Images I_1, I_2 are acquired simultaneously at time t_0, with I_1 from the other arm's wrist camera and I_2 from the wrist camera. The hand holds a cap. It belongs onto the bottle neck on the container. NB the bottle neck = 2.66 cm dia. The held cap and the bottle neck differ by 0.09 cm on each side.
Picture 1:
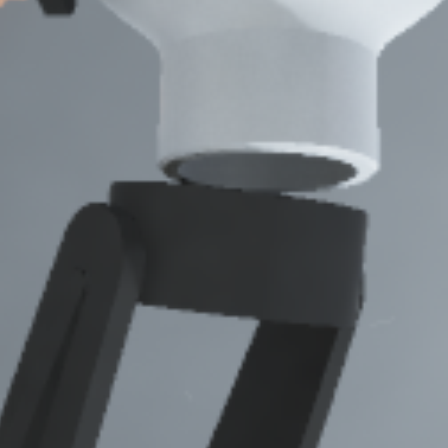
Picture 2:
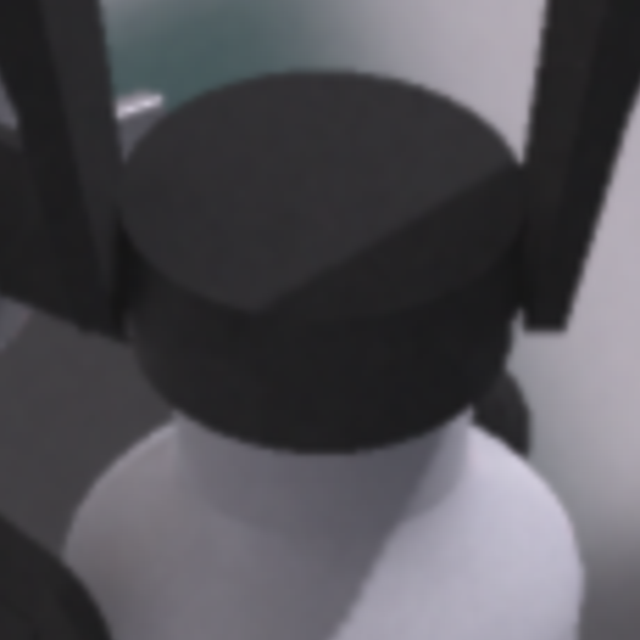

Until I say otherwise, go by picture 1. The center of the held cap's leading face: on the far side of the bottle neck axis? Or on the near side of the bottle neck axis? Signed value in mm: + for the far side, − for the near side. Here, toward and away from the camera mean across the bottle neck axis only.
3.8
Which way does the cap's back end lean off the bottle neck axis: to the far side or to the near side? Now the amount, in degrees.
7° to the far side
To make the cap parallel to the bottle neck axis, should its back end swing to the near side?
Yes
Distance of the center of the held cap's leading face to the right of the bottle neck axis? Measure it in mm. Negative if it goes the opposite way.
-3.4
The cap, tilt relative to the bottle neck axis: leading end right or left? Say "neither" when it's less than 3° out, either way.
Right
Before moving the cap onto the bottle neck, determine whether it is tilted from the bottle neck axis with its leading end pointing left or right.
Right
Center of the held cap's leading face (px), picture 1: (239, 199)
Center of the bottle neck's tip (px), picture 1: (267, 172)
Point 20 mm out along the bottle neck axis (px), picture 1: (266, 338)
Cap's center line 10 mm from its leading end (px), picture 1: (229, 279)
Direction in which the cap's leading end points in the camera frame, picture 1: [0.11, -0.98, 0.17]
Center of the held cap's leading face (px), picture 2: (321, 318)
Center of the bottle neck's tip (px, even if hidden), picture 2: (323, 312)
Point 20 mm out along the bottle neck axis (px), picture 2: (325, 100)
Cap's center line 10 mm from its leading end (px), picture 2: (322, 223)
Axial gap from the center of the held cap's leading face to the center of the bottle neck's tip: 2.6 mm
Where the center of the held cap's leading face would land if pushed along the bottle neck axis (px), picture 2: (321, 345)
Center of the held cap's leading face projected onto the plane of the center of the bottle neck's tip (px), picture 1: (239, 178)
